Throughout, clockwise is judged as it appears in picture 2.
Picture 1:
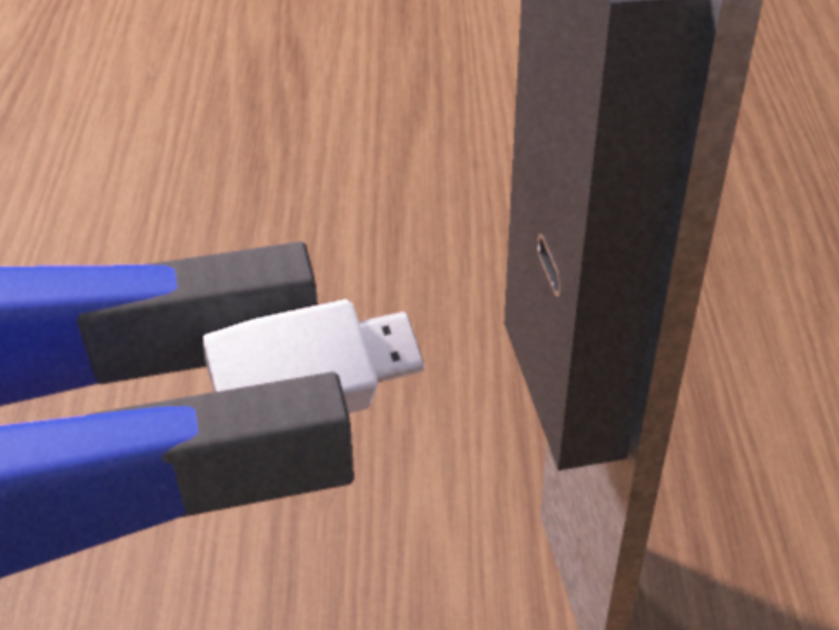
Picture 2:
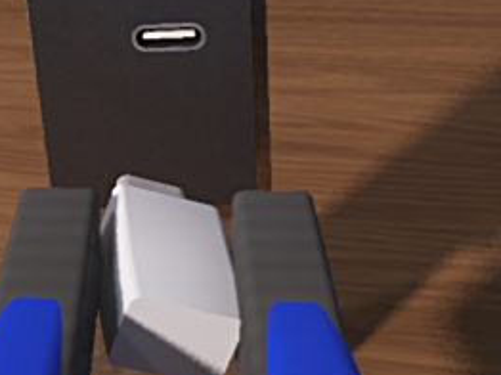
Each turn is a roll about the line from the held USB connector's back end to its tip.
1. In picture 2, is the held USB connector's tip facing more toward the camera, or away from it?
away
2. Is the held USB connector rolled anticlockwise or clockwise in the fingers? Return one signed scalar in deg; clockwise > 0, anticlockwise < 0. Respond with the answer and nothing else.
19
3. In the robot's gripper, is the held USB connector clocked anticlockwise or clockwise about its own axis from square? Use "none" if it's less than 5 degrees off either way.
clockwise
